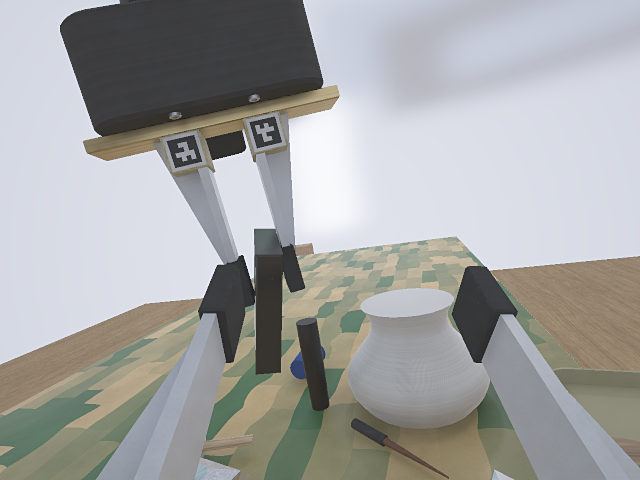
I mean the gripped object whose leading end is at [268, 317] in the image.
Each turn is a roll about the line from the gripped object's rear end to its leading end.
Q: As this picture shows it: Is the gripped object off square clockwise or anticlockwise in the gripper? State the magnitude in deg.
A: clockwise, 16°
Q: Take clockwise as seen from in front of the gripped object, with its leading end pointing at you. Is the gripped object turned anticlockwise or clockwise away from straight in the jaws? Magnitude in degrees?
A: clockwise, 16°
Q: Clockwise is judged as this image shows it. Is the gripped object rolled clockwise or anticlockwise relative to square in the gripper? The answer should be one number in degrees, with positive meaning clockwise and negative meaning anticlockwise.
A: 16
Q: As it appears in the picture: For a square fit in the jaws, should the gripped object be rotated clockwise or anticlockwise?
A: anticlockwise
